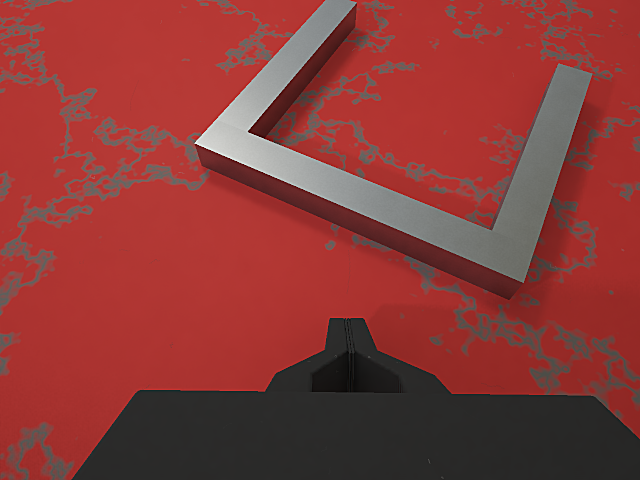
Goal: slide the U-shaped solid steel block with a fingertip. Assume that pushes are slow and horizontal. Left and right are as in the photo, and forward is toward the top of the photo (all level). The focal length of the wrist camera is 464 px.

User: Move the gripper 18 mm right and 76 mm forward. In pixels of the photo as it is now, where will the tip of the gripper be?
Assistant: (380, 183)

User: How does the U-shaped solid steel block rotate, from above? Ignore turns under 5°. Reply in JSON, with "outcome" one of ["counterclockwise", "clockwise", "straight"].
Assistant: {"outcome": "straight"}
